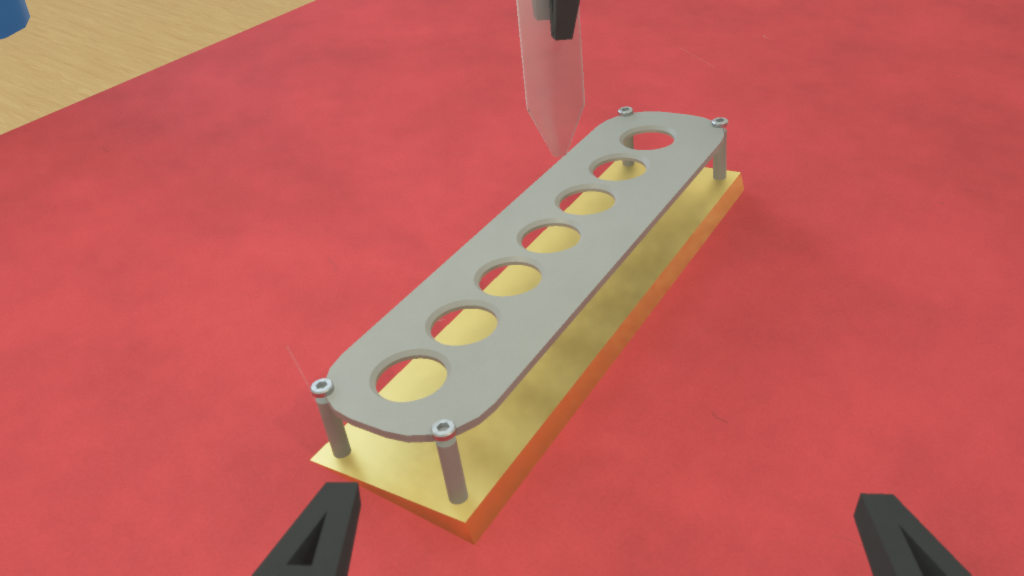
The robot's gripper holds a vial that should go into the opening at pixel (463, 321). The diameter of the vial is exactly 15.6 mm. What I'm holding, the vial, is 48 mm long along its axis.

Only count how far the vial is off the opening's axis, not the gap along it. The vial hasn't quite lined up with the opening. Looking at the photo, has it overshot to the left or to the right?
It has overshot to the right.
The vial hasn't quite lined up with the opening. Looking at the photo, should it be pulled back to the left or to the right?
It should be pulled back to the left.
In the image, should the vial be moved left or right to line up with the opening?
Left
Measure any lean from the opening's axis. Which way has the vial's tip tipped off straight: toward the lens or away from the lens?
Toward the lens, by 2°.
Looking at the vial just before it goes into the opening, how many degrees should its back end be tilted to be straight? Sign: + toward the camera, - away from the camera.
+2°
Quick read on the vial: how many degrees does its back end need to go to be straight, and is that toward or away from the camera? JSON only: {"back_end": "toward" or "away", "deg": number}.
{"back_end": "toward", "deg": 2}
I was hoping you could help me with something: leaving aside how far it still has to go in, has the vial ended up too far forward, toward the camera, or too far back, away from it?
back
